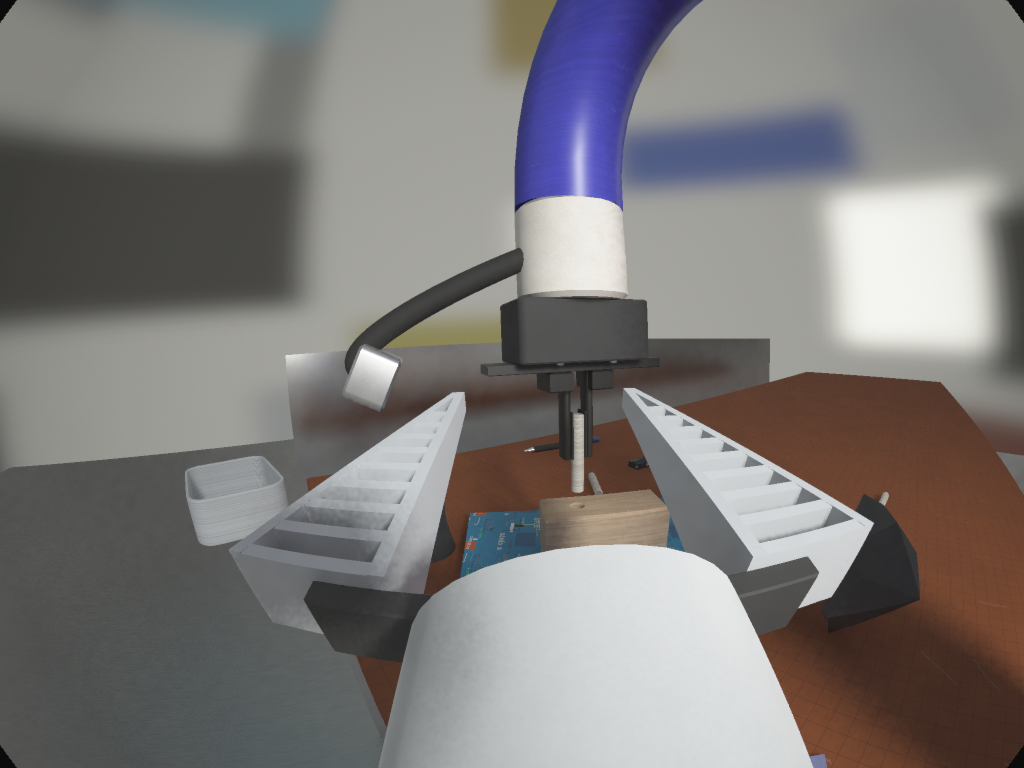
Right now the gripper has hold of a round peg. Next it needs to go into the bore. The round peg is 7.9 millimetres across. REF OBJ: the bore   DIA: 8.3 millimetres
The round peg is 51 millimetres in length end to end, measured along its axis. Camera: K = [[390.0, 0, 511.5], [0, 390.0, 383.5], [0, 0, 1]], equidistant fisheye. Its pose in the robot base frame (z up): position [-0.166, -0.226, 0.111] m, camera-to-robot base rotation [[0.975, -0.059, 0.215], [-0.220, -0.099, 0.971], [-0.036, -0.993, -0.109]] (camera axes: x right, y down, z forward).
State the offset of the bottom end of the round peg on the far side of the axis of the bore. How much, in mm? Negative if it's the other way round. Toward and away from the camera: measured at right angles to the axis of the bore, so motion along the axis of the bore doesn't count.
0.1
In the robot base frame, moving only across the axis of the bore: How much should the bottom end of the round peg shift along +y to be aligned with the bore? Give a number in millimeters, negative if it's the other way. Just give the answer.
-0.1
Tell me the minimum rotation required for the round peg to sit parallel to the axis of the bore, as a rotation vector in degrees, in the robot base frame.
[0, 0, 0]
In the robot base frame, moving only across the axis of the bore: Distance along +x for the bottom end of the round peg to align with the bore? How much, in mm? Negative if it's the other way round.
0.0
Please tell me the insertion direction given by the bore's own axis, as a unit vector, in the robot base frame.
[0.00, 0.00, -1.00]
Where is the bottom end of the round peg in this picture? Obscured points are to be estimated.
(577, 491)
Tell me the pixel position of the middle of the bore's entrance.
(577, 505)
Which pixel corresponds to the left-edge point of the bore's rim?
(571, 505)
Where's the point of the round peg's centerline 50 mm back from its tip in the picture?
(577, 415)
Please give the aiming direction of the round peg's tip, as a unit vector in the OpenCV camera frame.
[0.04, 0.99, 0.11]
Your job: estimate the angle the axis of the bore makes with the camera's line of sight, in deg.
66°
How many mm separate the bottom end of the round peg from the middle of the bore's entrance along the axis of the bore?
10.1 mm
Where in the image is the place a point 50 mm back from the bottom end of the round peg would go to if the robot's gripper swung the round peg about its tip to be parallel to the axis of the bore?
(577, 415)
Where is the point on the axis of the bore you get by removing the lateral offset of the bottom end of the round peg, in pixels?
(577, 491)
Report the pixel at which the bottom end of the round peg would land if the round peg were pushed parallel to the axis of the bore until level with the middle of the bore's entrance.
(577, 505)
